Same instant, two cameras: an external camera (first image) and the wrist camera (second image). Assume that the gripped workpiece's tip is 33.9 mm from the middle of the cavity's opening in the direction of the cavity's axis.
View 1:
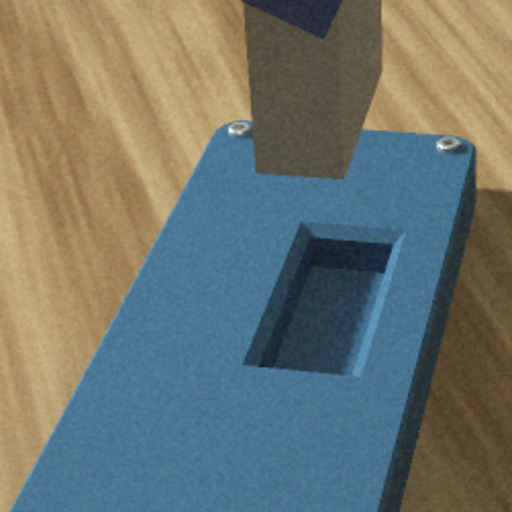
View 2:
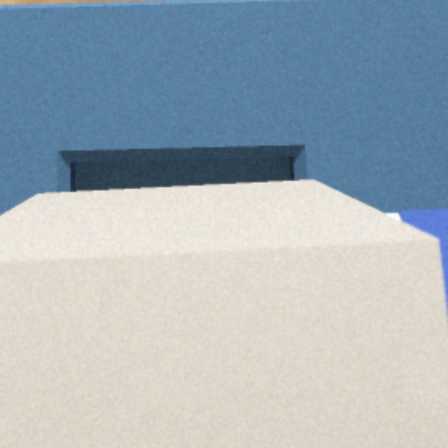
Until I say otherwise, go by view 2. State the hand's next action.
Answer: It's lined up and straight, so slide it straight in.
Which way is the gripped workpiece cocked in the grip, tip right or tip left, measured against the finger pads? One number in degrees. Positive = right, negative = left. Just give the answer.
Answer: -2
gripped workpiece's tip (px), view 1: (322, 118)
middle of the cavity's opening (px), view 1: (328, 293)
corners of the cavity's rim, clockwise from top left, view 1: (309, 228), (393, 235), (351, 367), (257, 358)
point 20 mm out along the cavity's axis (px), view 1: (323, 193)
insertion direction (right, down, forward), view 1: [0.02, 0.82, 0.57]
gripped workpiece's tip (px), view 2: (178, 241)
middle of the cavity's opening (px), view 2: (182, 208)
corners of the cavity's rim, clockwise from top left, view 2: (68, 162), (294, 157), (300, 256), (68, 261)
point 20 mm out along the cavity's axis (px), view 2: (180, 223)
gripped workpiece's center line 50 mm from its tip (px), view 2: (181, 342)
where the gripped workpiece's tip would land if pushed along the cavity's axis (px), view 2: (182, 212)
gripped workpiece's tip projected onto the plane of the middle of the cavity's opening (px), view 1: (332, 293)
